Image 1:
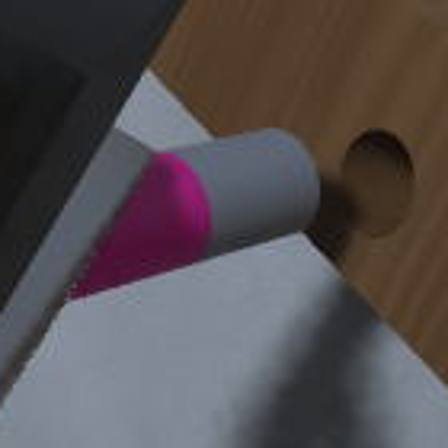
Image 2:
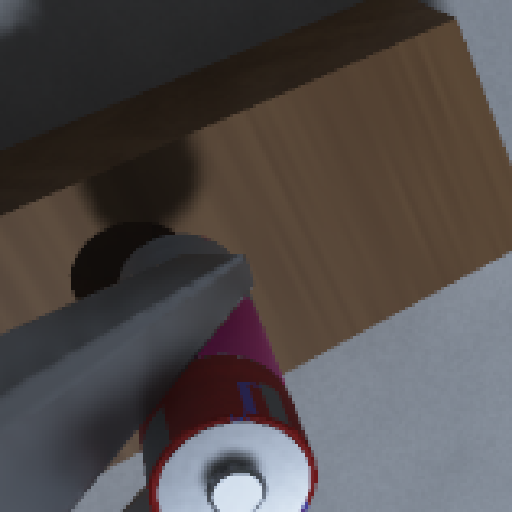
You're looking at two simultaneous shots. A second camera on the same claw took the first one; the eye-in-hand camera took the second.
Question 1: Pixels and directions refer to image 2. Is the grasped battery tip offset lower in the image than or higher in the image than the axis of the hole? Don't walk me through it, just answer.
Higher
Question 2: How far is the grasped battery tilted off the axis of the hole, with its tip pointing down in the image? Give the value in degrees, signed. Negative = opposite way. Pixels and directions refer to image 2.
4
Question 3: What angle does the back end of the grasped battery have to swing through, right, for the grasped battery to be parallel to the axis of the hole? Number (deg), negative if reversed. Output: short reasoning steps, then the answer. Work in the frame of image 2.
Tip at (181, 286)
30 mm back along its center line: (214, 408)
If it were straight, that would be at (297, 409)
The difference has a component of 78.2 px left
At about 13.94 px/mm, that's 78.2 / 13.94 = 5.6 mm
Its back end leans asin(5.6 / 30) = 11° that way, so its tip points right
So: 11
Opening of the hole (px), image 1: (376, 183)
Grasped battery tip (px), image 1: (282, 181)
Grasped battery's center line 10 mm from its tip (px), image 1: (198, 202)
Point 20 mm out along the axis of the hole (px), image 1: (204, 185)
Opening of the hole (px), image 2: (134, 275)
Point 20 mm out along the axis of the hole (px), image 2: (198, 347)
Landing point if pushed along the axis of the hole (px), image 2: (152, 254)
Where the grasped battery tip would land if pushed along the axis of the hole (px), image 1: (359, 180)
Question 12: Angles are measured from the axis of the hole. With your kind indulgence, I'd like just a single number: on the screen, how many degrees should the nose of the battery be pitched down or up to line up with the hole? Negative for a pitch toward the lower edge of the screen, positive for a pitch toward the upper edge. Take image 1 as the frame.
-11°
